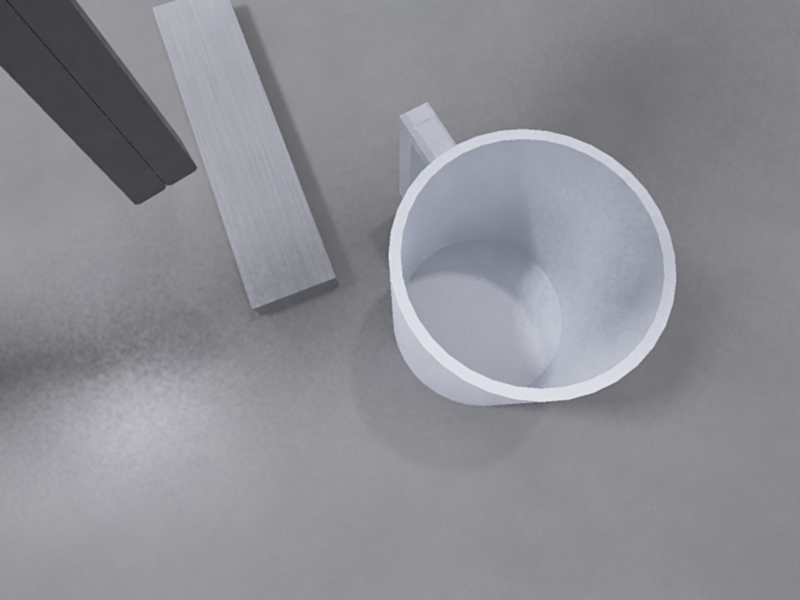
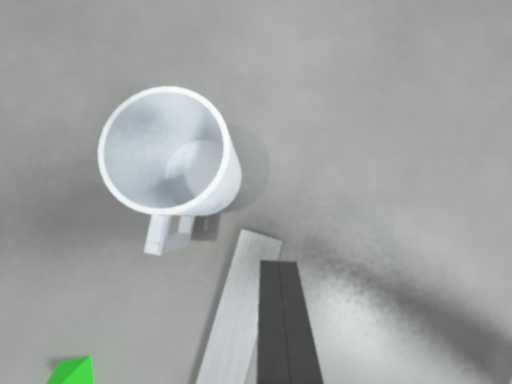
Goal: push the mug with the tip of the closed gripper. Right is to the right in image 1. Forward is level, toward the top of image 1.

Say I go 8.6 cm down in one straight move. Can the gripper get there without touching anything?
Yes
